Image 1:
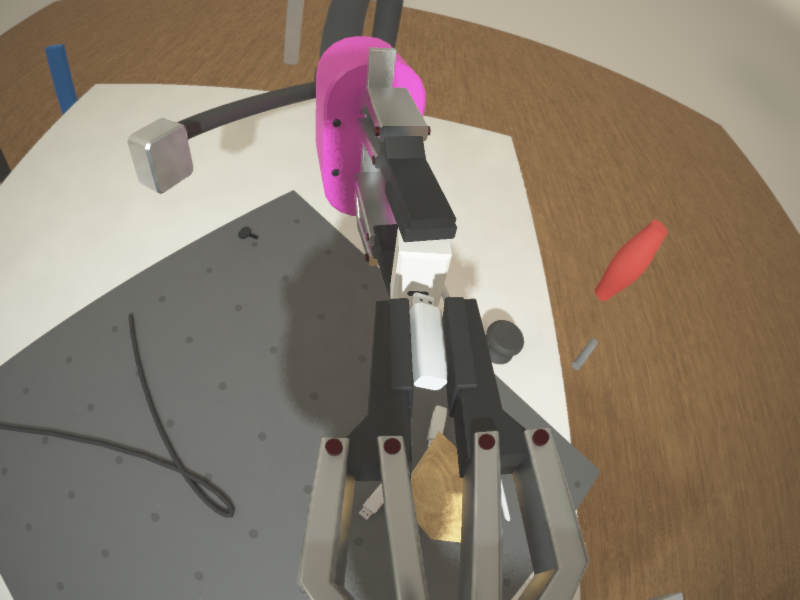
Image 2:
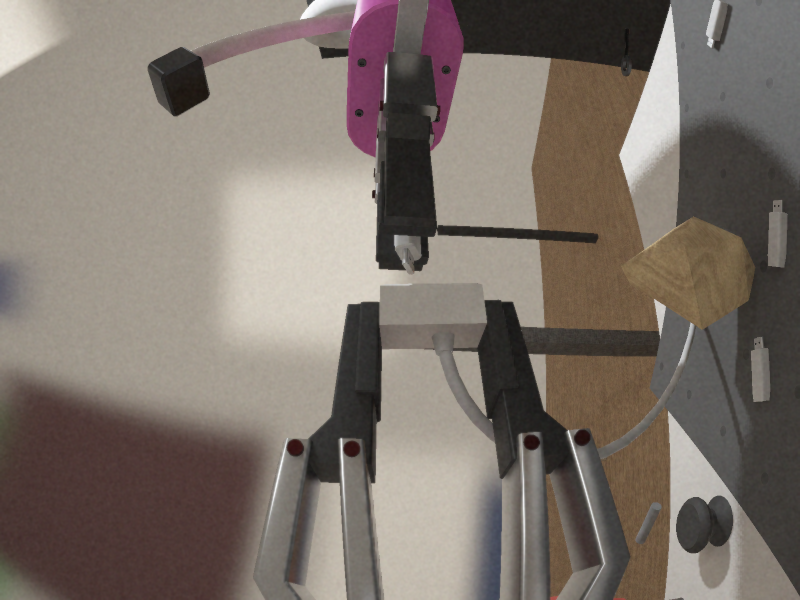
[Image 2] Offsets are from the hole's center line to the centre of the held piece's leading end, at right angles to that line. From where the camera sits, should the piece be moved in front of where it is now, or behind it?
behind
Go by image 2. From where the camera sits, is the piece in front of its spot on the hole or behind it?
in front
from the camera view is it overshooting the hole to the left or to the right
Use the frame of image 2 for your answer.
to the left
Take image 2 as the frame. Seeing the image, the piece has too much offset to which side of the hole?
The left
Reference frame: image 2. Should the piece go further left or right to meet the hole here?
right
